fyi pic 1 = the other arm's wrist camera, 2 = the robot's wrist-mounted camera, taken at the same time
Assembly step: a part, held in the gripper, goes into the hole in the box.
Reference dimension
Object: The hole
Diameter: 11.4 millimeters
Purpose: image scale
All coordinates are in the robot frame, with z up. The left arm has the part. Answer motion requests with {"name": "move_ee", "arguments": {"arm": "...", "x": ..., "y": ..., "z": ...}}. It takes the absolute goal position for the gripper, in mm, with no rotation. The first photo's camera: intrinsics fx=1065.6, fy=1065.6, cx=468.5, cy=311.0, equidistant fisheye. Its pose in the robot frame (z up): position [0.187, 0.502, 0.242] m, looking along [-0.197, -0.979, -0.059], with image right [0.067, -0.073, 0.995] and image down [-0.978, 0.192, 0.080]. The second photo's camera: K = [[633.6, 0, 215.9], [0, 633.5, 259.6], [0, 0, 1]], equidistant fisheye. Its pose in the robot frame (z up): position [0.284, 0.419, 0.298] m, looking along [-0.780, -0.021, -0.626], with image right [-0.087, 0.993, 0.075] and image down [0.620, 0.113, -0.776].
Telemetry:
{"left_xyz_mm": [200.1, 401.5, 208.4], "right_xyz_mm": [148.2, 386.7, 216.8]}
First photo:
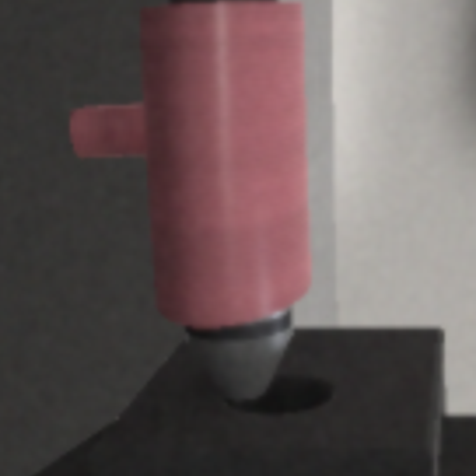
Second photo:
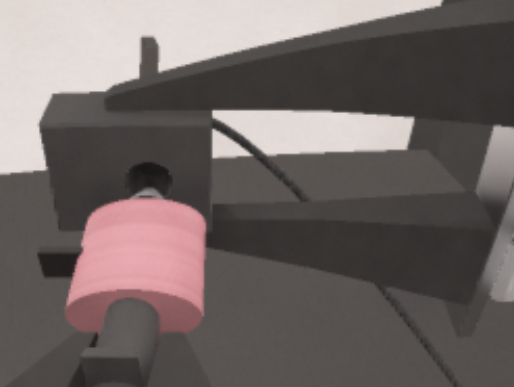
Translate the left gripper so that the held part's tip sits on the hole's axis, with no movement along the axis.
{"name": "move_ee", "arguments": {"arm": "left", "x": 200.4, "y": 401.2, "z": 212.2}}
